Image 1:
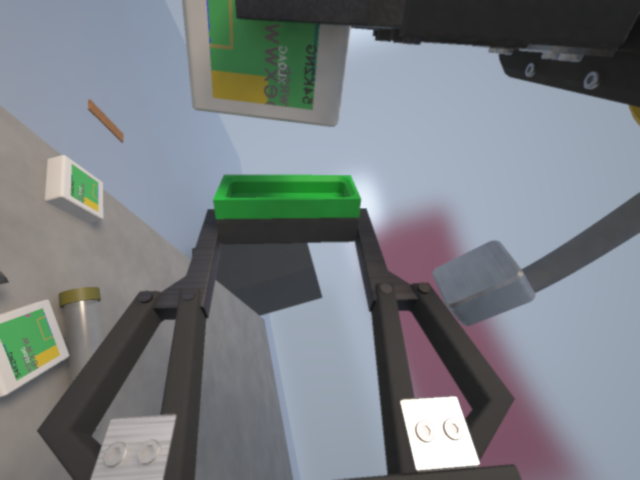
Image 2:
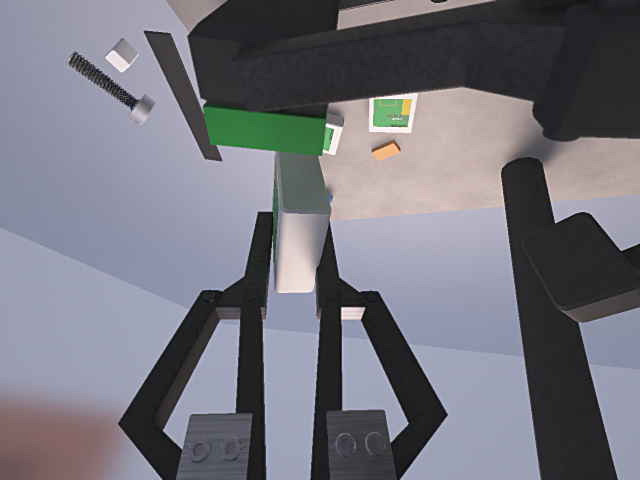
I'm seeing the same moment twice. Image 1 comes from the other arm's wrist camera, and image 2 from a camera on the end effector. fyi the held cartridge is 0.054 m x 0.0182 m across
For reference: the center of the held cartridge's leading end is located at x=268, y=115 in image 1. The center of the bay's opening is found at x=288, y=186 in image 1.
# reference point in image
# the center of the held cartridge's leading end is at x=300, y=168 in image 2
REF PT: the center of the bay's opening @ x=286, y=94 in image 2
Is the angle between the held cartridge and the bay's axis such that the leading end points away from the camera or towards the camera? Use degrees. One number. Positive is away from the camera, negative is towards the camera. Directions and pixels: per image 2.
3
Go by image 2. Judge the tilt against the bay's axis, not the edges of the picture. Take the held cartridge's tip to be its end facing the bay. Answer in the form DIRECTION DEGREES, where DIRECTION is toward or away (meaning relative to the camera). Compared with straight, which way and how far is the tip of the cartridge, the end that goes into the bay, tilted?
away 3
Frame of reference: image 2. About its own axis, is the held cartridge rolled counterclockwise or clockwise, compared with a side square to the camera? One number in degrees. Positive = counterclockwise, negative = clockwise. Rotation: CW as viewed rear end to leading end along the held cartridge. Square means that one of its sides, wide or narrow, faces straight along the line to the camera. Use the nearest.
-9
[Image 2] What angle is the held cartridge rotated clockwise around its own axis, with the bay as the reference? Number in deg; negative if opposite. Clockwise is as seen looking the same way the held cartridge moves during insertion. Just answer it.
12
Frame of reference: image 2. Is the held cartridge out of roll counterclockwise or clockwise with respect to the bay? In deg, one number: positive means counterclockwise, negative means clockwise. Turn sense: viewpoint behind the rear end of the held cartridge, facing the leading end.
-12
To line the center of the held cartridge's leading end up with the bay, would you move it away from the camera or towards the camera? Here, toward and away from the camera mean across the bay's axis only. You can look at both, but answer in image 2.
towards
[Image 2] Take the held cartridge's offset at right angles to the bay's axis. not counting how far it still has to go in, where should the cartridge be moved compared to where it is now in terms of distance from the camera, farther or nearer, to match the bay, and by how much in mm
nearer, 7 mm
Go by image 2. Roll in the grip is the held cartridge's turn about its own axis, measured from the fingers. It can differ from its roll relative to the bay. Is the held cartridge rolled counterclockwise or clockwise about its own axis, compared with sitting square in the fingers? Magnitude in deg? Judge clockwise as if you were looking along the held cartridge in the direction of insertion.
clockwise, 5°
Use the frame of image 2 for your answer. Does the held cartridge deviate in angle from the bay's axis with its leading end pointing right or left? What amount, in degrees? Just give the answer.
right, 4°
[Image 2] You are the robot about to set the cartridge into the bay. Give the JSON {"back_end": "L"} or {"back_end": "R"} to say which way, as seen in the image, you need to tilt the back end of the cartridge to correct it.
{"back_end": "R"}
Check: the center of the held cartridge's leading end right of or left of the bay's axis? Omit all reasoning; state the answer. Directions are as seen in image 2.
right
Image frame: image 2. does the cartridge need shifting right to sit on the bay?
no
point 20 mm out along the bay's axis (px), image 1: x=287, y=142
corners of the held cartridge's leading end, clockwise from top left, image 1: x=193, y=110, x=211, y=105, x=336, y=120, x=334, y=127
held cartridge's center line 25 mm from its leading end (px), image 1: x=270, y=38
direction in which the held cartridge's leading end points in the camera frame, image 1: [-0.10, 0.86, 0.50]
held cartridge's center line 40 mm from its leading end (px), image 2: x=291, y=238
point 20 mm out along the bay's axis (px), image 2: x=286, y=151
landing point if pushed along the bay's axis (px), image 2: x=303, y=86
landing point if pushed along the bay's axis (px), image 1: x=272, y=190
